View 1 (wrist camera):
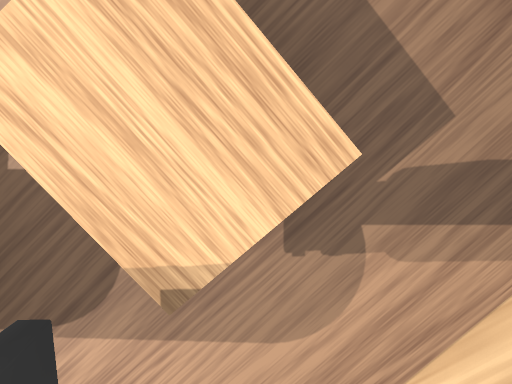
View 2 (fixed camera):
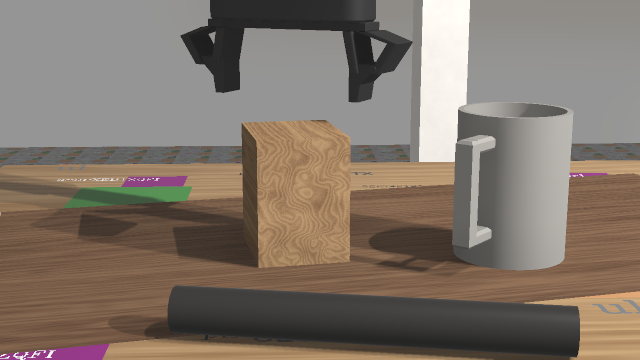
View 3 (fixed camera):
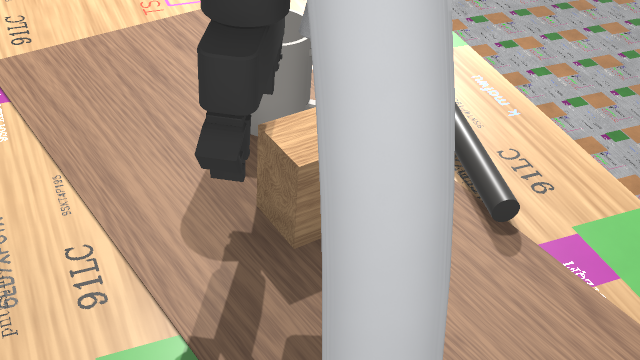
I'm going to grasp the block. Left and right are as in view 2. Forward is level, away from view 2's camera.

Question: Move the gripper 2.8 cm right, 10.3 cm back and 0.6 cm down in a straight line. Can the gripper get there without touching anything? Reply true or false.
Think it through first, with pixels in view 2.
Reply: Path of the gripper's tip: (291, 95) to (331, 126)
Height above the table: 9.8 cm to 9.2 cm
Nothing is in the way.
Answer: true
